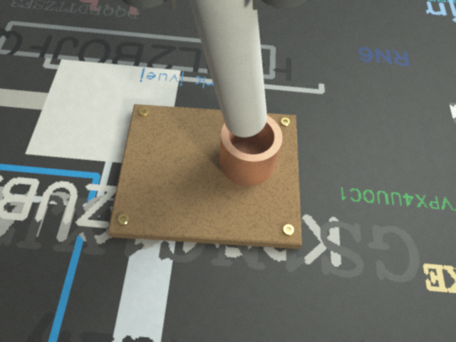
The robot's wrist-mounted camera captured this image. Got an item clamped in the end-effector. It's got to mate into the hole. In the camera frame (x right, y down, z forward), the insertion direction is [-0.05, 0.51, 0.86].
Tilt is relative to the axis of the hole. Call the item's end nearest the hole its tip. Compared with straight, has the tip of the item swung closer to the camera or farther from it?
farther

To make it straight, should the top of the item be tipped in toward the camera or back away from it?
It should be tipped 10 degrees back away from the camera.

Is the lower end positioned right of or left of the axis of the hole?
left

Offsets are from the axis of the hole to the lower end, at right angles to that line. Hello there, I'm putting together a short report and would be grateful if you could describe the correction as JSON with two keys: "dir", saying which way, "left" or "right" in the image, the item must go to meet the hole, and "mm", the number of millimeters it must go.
{"dir": "right", "mm": 4}

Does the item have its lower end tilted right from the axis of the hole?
yes

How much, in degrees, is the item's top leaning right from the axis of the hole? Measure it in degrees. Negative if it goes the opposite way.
-9

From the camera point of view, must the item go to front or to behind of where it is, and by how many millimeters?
To behind, 2 mm

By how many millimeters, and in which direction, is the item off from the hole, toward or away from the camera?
2 mm toward the camera

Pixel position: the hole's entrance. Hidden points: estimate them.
(251, 135)

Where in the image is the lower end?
(245, 117)

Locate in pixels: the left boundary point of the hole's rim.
(229, 131)

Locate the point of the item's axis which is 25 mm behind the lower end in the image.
(238, 79)

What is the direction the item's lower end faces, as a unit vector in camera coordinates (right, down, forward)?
[0.13, 0.37, 0.92]

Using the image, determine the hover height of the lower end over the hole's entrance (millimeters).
13

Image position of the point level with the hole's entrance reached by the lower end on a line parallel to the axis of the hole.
(242, 138)

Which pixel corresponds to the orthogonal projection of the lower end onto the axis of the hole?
(255, 114)

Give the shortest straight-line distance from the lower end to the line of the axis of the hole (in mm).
4
